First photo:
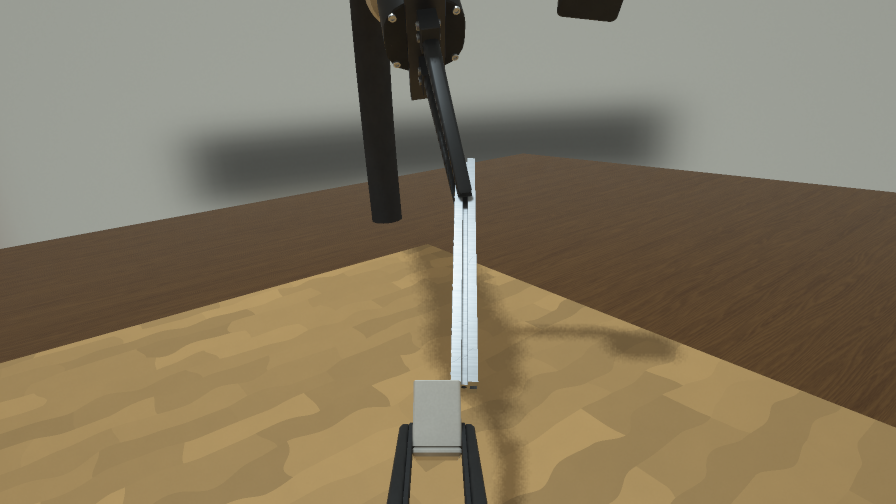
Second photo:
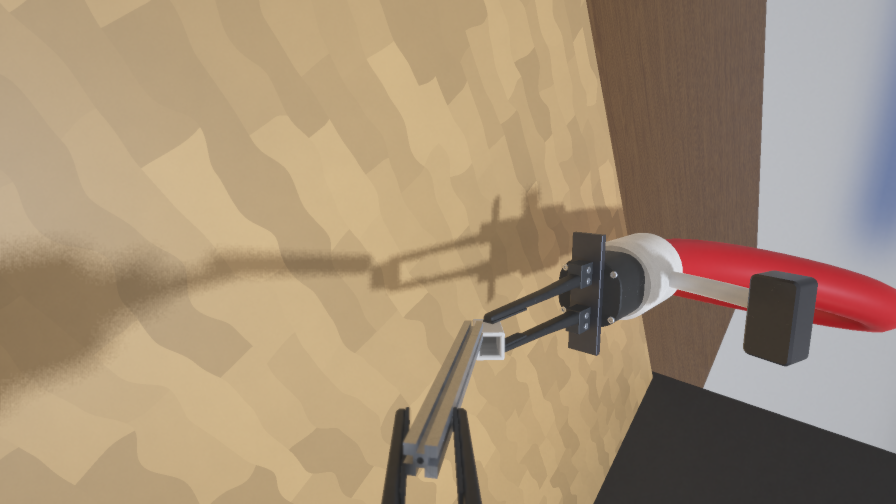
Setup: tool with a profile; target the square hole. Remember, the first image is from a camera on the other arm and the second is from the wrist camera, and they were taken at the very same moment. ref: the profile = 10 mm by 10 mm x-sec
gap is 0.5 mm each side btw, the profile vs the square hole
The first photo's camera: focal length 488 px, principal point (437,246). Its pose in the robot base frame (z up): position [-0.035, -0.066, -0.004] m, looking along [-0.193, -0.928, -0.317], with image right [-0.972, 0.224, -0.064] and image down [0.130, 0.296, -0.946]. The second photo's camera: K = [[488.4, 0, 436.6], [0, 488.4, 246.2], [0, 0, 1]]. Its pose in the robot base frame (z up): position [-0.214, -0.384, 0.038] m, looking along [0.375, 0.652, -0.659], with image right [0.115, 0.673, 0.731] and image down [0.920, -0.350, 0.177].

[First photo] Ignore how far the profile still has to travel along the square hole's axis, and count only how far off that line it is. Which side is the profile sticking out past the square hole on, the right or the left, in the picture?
right

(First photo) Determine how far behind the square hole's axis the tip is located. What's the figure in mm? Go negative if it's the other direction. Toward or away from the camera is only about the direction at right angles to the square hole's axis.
9.1

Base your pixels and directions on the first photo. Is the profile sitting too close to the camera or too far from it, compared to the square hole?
Too far

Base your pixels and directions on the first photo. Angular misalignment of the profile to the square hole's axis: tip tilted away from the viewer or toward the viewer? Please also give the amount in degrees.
11 deg toward

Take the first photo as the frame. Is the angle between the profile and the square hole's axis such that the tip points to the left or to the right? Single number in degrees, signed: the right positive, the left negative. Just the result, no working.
-2

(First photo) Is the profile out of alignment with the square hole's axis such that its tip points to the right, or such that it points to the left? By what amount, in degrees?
2 deg left
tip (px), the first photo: (463,387)
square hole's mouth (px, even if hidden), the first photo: (437,385)
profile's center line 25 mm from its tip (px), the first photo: (464,328)
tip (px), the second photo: (473,329)
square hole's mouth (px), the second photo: (489,346)
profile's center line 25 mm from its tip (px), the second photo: (467,345)
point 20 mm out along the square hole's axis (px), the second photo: (493,361)
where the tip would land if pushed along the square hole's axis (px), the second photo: (473,329)
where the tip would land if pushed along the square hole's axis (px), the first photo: (464,390)
